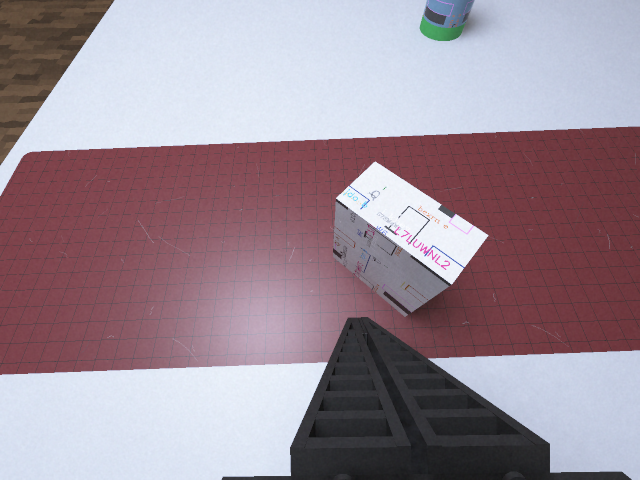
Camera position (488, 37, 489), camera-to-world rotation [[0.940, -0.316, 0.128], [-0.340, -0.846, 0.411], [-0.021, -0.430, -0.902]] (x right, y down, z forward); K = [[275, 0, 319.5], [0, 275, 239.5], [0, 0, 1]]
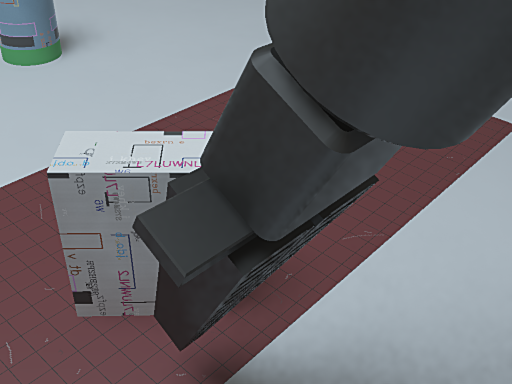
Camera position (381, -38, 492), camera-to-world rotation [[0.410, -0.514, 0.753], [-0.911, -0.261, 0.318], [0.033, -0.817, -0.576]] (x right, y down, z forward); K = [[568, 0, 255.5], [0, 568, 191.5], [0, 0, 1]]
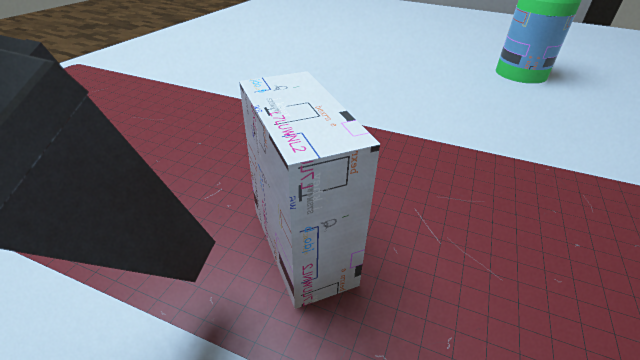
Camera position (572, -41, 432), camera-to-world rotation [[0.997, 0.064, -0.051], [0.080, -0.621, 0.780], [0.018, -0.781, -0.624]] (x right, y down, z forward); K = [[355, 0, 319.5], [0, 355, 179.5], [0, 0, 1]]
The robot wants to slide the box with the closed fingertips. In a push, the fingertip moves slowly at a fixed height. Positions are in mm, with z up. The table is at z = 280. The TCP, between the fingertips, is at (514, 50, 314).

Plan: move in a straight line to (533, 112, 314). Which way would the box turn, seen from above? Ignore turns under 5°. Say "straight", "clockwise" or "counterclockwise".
clockwise

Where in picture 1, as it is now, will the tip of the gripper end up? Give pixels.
(348, 236)

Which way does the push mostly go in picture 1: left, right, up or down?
up

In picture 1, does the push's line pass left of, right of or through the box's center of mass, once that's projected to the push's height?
Left of it

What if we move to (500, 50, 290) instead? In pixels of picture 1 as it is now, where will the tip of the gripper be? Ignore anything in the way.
(336, 343)
